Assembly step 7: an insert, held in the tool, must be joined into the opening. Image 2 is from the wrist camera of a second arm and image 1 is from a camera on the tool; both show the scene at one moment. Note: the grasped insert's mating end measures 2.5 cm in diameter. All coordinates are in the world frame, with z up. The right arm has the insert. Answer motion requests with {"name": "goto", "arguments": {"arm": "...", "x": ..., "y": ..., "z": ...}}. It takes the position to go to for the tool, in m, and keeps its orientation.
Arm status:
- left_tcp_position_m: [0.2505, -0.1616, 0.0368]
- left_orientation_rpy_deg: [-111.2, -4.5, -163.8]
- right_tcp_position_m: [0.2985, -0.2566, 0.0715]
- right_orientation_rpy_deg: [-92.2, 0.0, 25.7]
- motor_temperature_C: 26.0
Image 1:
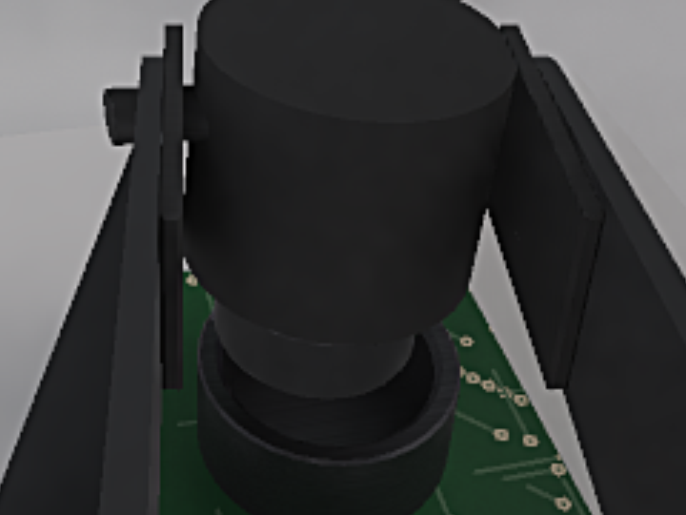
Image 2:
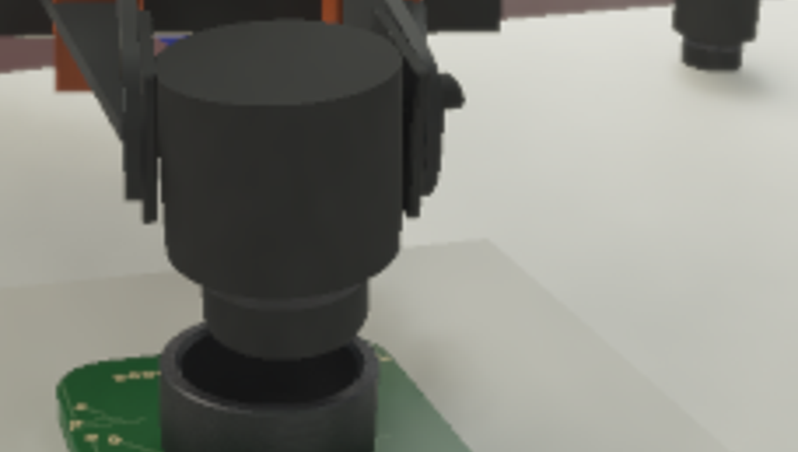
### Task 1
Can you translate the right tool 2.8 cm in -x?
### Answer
{"name": "goto", "arguments": {"arm": "right", "x": 0.2705, "y": -0.2566, "z": 0.0715}}
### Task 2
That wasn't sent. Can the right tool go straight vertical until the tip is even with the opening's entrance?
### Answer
{"name": "goto", "arguments": {"arm": "right", "x": 0.2985, "y": -0.2566, "z": 0.0654}}
